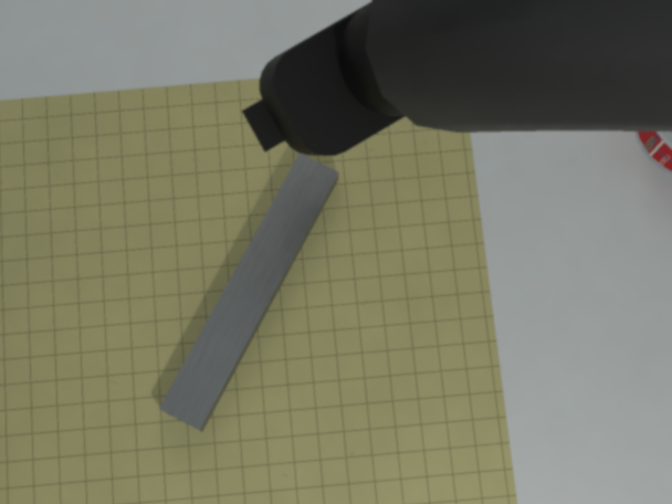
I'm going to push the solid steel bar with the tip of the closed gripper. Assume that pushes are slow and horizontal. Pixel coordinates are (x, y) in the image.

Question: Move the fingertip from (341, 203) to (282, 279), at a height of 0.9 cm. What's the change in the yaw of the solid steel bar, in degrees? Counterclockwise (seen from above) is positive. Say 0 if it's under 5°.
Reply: 0
